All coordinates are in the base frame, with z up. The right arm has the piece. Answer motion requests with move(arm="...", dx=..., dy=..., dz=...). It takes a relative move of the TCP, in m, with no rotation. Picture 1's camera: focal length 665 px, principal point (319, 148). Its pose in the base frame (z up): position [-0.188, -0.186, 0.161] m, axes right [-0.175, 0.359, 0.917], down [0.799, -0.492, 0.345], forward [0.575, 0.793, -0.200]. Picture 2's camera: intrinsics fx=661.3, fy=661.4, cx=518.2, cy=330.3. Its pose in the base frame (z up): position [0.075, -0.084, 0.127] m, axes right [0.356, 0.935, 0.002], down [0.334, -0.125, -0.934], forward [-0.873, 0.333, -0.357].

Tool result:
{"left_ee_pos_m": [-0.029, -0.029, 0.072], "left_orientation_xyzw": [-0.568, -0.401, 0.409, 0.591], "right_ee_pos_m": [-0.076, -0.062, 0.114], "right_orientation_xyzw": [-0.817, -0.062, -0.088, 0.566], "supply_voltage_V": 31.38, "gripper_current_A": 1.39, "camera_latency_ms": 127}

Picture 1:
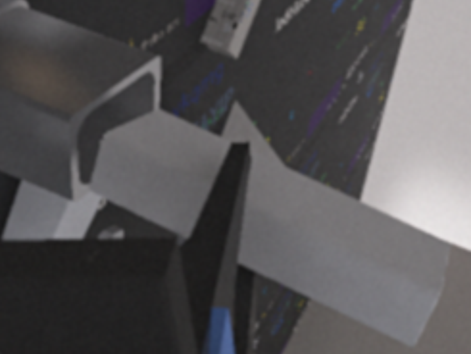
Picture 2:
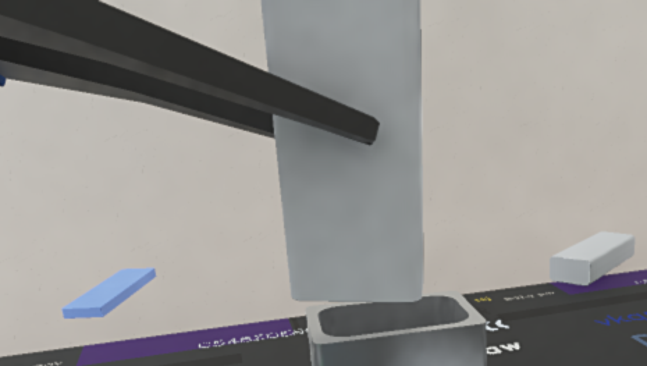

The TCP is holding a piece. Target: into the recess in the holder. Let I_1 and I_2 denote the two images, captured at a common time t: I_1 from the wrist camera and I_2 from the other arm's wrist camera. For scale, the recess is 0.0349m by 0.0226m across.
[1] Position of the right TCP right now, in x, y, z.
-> [-0.076, -0.062, 0.114]

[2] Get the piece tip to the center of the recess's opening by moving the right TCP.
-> move(arm="right", dx=0.000, dy=0.007, dz=-0.007)
